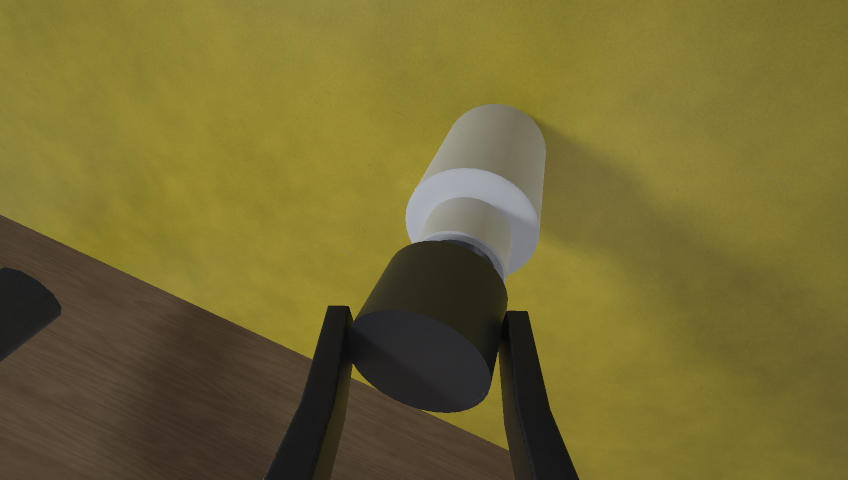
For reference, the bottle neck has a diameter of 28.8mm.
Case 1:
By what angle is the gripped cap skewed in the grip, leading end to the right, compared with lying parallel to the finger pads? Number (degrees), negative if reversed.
16.1
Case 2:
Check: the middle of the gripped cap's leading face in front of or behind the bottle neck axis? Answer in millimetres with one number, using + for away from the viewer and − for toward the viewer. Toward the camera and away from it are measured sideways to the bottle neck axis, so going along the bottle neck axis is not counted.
-0.5
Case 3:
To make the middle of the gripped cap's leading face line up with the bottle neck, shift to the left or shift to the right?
Right
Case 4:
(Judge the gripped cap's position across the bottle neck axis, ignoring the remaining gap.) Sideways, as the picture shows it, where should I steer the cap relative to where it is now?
Further right
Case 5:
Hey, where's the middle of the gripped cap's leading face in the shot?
(444,291)
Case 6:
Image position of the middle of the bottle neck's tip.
(455,272)
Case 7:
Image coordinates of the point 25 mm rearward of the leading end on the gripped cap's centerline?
(415,364)
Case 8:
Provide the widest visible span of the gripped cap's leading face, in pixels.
126 px
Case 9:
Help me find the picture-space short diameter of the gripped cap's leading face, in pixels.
89 px
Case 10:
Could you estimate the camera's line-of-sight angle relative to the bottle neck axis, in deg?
41.7°
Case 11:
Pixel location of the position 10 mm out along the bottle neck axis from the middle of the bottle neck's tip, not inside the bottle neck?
(448,295)
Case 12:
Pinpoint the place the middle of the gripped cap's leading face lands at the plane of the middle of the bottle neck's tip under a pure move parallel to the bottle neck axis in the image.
(451,270)
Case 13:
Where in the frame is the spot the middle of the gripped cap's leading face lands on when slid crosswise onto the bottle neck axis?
(448,294)
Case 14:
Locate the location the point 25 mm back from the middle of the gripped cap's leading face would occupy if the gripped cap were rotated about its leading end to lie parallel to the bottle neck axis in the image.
(420,365)
